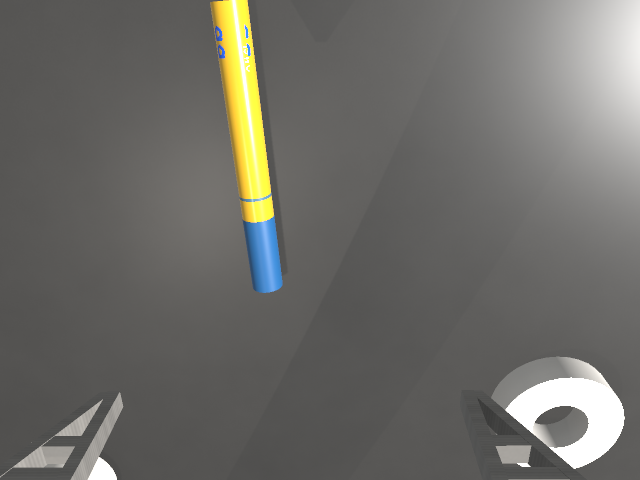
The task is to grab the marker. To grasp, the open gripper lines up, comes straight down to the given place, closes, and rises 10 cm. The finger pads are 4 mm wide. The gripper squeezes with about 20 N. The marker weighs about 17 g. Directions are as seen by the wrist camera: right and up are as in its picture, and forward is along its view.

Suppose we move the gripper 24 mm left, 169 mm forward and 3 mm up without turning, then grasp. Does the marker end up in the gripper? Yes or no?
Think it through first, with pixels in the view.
Open fingertips: (193, 300) and (332, 299)
Their height above the table: 10 mm
Way in: clear.
Between the pads: nothing. They close 5 mm to the side of it.
Answer: No

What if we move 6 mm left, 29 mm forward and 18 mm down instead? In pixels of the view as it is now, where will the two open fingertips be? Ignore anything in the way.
(140, 434) and (411, 433)

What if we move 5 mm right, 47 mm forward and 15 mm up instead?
(192, 305) and (434, 303)

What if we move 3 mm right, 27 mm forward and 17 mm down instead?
(169, 430) and (445, 429)
